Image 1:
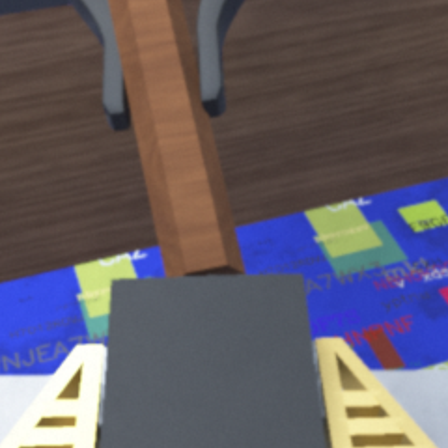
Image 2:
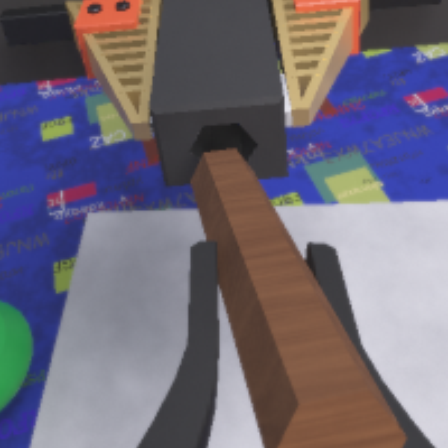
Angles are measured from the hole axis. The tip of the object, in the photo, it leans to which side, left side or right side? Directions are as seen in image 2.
left
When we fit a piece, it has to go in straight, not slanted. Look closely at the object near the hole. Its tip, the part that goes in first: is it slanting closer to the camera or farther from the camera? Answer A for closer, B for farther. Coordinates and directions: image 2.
B
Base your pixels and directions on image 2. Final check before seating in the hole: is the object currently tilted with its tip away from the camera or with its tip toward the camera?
It is tilted with its tip 22° away from the camera.
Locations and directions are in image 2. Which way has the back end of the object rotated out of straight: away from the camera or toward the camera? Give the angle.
Toward the camera, 22°
